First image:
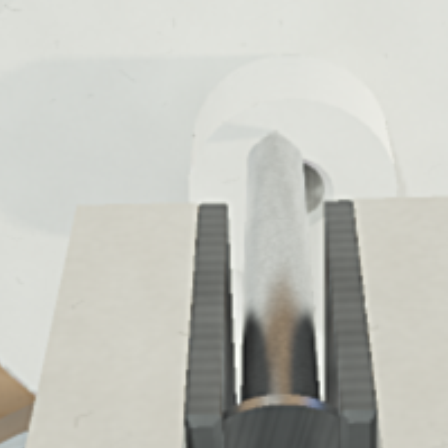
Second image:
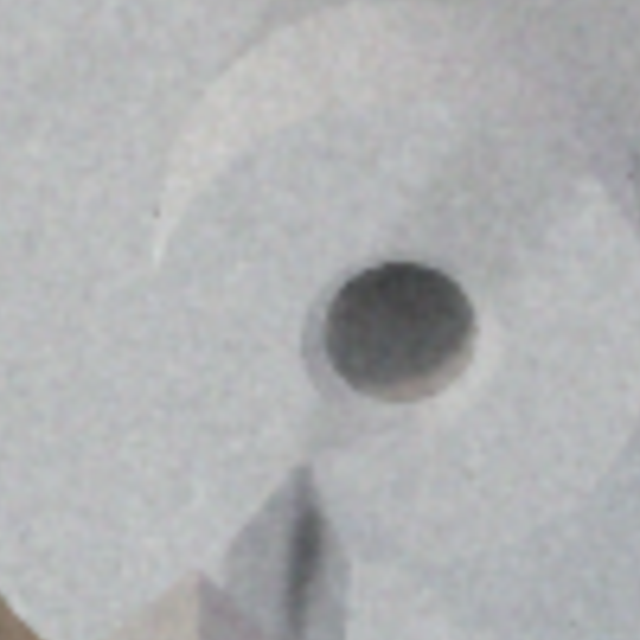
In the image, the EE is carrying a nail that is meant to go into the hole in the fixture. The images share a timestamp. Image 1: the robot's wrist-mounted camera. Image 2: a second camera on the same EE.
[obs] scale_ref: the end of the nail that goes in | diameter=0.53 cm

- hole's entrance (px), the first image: (293, 194)
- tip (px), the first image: (274, 133)
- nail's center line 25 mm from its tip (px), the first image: (276, 241)
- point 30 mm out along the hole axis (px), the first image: (302, 366)
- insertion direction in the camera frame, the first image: [-0.04, -0.47, 0.88]
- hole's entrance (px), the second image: (401, 343)
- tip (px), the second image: (301, 470)
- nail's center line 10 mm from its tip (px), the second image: (282, 602)
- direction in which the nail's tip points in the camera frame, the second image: [0.07, -0.59, 0.80]
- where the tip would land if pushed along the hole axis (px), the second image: (302, 468)
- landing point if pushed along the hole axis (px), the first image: (274, 132)
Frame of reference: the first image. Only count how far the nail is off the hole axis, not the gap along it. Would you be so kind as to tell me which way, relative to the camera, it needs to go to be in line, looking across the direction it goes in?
Away from the camera
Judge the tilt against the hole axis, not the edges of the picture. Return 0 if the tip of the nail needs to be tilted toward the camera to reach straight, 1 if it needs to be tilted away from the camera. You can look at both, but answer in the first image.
0
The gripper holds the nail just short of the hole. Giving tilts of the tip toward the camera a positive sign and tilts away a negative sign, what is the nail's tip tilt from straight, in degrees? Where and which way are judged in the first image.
-5°
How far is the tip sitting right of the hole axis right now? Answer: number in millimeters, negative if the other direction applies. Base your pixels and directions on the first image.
-1.6
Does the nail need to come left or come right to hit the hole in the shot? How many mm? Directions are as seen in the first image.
Right, 1.6 mm
